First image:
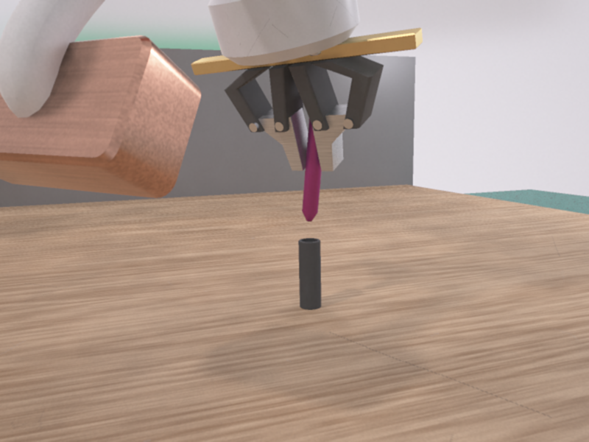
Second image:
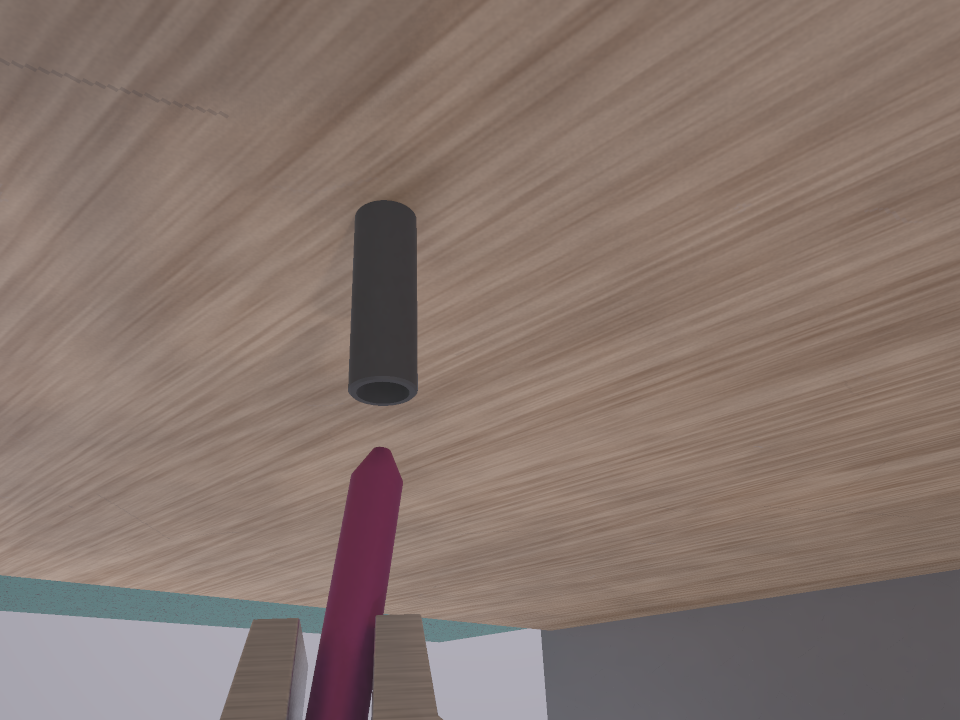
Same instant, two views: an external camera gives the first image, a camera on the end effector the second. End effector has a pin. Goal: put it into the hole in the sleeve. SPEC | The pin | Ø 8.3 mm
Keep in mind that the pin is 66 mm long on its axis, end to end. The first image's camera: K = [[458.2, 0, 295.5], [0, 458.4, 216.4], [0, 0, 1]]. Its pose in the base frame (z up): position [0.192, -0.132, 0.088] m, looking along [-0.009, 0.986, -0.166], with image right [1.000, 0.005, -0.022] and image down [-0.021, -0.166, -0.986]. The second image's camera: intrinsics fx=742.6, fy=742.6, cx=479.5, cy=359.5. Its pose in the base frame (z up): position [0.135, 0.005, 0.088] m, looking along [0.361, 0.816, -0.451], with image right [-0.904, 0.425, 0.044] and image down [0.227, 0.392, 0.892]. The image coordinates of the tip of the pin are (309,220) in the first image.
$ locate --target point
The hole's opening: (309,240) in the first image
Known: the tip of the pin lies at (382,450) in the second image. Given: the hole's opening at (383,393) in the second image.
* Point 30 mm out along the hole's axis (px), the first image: (308,182)
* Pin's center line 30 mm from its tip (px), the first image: (313,163)
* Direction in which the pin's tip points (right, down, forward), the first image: [-0.07, 0.96, 0.28]
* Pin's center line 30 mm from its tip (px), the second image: (349,644)
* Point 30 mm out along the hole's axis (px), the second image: (380,575)
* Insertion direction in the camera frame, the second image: [-0.04, -0.89, 0.45]
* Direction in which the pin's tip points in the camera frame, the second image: [0.09, -0.86, 0.50]
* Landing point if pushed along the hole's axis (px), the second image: (382,393)
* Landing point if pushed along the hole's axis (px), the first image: (309,240)
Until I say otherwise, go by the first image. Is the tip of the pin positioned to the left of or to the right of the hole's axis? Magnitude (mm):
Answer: 0 mm
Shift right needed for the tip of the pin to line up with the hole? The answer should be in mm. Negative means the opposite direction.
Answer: 0
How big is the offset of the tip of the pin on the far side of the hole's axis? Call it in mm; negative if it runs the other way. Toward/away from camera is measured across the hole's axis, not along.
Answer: 0
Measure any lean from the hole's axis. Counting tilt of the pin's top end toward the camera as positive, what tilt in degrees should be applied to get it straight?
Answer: -6°
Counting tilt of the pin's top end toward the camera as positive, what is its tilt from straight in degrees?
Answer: 6°
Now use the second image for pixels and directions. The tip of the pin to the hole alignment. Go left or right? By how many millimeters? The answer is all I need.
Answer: 0 mm
